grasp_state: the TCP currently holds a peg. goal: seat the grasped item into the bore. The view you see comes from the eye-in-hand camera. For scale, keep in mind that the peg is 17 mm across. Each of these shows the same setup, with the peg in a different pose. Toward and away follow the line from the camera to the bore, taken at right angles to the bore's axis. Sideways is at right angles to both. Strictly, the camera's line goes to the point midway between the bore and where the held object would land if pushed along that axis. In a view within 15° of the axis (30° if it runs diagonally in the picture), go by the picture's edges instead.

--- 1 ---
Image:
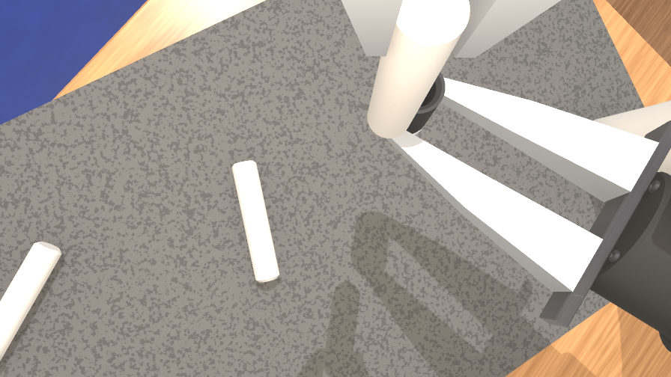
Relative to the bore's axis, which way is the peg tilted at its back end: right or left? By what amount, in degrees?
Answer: 0 deg
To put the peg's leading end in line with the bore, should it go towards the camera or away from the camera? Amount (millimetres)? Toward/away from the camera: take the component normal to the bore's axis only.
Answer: 21.8 mm away
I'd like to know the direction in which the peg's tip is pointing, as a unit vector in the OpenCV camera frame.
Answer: [0.00, 0.13, 0.99]

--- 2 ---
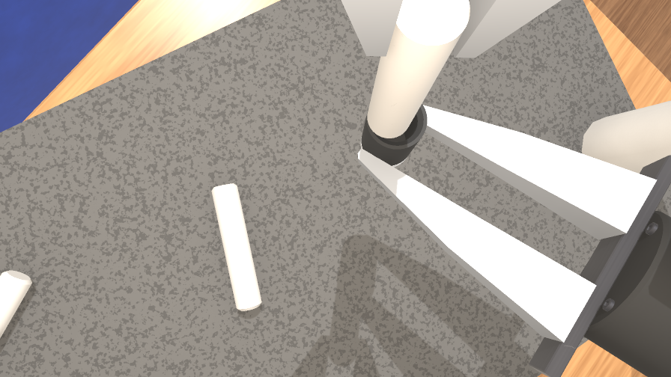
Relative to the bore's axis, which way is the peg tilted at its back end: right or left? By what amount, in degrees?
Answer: 0 deg
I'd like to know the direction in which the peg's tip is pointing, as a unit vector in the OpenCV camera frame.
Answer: [0.00, 0.13, 0.99]

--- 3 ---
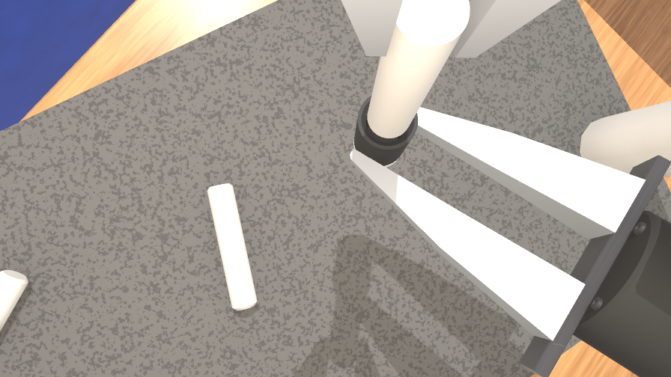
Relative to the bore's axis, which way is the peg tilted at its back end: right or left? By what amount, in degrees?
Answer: 0 deg
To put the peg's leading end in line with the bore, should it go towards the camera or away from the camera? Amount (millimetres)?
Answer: 0.0 mm
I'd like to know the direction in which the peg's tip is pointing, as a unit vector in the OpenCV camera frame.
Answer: [0.00, 0.13, 0.99]

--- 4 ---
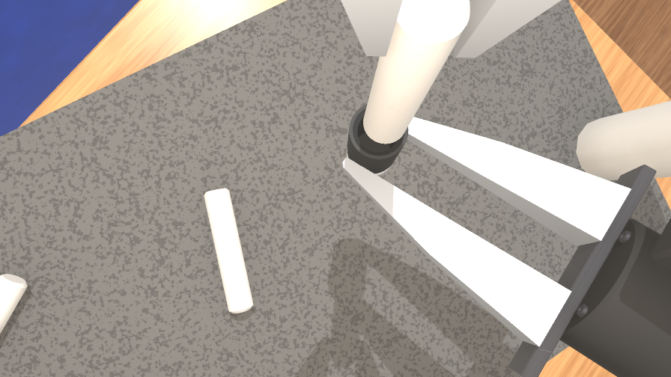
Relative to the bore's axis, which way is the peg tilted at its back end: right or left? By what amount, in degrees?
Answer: 0 deg
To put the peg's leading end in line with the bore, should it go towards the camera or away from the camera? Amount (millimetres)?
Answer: 1.2 mm towards
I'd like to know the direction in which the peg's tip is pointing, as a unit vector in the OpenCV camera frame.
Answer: [-0.02, 0.17, 0.99]

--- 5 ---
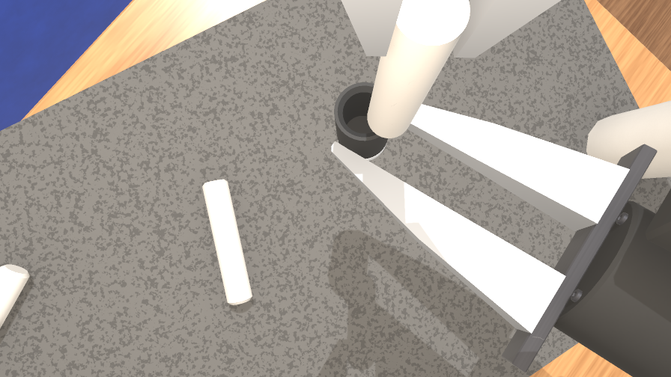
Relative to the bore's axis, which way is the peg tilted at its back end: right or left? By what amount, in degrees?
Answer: 2 deg right
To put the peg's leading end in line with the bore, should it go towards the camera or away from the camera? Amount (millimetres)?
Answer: 1.7 mm away
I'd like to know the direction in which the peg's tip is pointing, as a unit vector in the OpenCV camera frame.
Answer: [0.00, 0.13, 0.99]
